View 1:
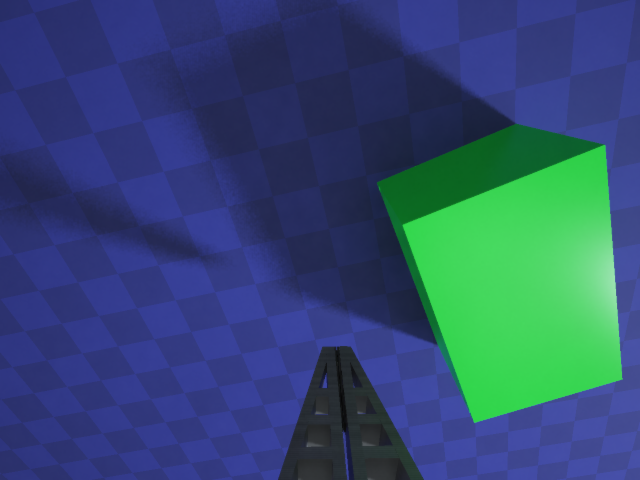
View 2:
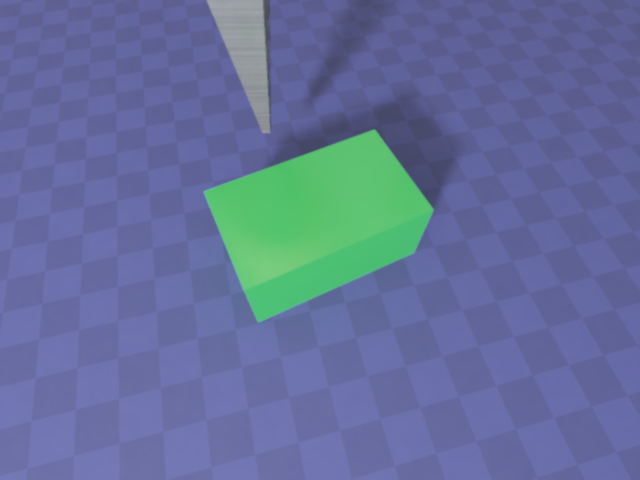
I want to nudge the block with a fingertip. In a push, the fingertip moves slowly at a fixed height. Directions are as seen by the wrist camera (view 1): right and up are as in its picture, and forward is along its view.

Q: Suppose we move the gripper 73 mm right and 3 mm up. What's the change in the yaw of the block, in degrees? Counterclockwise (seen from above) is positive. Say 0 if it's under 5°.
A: 35

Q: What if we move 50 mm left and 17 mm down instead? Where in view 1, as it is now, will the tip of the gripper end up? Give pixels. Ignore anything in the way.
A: (211, 393)

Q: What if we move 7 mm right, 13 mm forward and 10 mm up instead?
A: (350, 317)

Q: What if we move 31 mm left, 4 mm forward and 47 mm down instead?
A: (259, 462)

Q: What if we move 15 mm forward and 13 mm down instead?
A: (334, 368)
